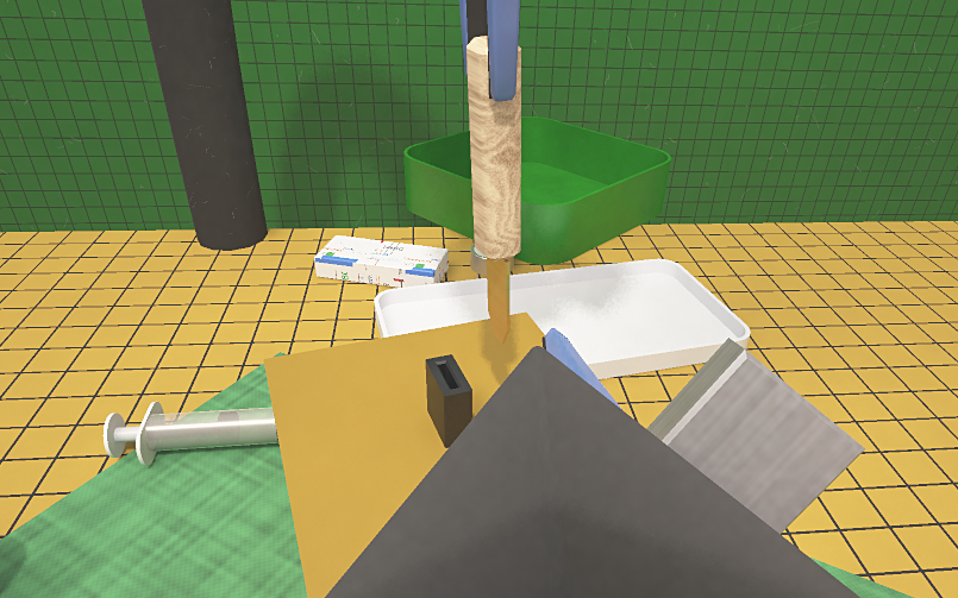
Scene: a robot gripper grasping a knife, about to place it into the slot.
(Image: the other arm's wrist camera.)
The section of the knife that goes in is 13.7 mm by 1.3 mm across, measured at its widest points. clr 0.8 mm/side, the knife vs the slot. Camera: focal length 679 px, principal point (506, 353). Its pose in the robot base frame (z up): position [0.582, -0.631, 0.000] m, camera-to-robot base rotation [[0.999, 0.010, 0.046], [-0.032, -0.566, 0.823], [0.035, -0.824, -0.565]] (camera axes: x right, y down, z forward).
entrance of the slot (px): (448, 374)
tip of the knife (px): (499, 339)
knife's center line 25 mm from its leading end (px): (498, 276)
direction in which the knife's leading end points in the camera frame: [0.01, 0.80, 0.60]
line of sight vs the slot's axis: 53.7°
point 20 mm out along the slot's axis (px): (447, 325)
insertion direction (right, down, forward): [-0.03, 0.82, 0.57]
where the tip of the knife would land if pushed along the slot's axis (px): (498, 365)
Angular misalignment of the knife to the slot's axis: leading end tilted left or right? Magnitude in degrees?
2.6° right
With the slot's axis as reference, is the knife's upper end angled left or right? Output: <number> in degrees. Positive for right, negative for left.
-2.6
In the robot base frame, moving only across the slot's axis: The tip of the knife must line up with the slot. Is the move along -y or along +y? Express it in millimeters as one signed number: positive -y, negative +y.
5
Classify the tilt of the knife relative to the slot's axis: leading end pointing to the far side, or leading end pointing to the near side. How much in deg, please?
2.1° to the far side
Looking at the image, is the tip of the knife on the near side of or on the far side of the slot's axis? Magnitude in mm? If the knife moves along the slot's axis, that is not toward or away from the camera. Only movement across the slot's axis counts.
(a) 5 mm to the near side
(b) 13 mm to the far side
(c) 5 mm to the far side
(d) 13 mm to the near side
c
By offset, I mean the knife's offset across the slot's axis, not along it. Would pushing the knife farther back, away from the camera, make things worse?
Yes
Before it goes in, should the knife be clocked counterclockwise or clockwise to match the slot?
clockwise
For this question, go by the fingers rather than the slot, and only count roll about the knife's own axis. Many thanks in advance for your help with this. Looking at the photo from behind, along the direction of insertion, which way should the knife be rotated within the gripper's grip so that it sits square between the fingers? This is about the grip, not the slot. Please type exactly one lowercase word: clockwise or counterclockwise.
clockwise
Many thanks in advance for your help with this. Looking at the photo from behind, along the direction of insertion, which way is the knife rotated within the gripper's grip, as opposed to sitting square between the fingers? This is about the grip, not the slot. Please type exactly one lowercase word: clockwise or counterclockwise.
counterclockwise
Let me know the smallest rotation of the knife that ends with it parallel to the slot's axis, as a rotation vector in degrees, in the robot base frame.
[-2, 3, 0]
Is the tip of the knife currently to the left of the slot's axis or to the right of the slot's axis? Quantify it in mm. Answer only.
17 mm right
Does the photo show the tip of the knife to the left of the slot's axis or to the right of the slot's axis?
right
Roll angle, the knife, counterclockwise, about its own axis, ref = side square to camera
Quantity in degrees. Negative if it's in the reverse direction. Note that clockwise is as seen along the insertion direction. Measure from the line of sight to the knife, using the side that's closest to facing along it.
27.0
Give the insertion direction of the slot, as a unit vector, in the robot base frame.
[0.00, 0.00, -1.00]
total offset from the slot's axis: 18 mm
